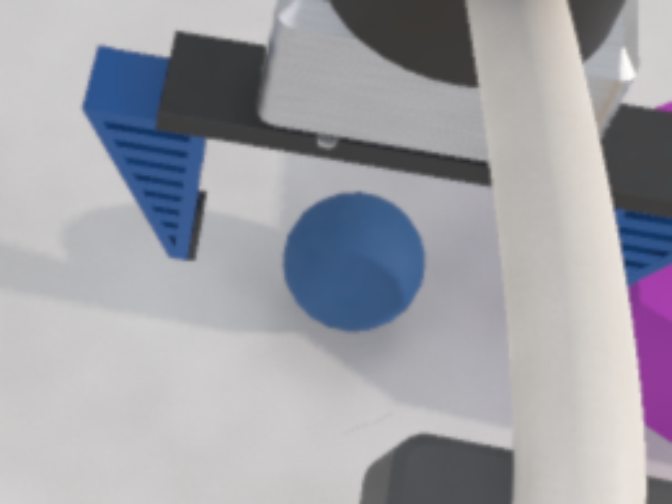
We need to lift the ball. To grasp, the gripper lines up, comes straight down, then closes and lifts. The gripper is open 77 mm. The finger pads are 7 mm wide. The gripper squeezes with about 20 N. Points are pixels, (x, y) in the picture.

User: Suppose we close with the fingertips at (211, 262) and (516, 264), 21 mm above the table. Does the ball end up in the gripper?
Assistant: Yes.
